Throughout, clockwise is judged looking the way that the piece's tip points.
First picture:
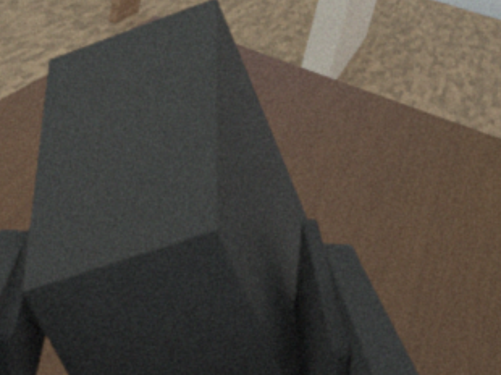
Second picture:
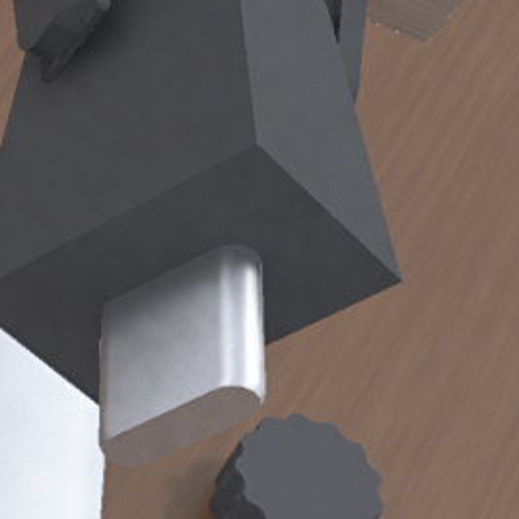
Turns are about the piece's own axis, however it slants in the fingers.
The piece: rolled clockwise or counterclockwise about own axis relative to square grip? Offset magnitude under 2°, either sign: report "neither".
Counterclockwise
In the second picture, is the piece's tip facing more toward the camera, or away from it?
Toward
